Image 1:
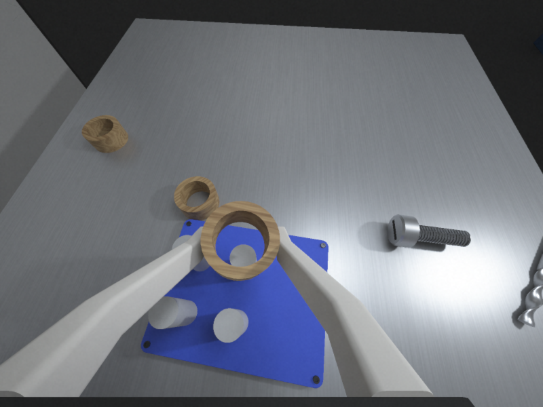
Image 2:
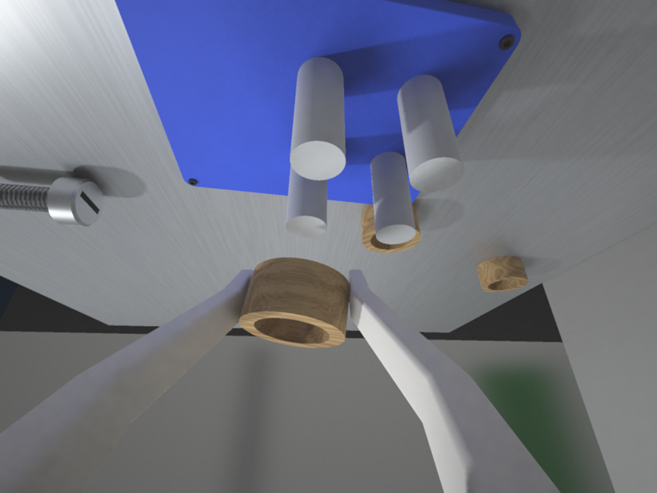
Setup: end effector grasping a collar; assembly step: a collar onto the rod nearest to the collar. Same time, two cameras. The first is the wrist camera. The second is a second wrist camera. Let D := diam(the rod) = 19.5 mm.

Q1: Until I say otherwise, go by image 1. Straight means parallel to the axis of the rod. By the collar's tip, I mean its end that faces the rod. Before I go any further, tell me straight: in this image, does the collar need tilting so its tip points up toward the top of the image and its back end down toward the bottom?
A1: No
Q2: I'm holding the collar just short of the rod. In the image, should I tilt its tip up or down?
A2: Down
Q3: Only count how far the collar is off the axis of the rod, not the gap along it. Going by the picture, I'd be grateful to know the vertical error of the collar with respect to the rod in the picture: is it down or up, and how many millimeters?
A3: Up, 1.1 mm
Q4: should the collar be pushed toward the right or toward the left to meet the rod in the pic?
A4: toward the left
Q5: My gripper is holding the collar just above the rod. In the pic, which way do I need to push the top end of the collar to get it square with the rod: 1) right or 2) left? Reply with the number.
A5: 2
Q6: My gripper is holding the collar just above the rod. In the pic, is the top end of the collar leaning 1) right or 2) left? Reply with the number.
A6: 1
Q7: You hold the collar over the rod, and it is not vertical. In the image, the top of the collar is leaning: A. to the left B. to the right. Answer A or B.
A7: B
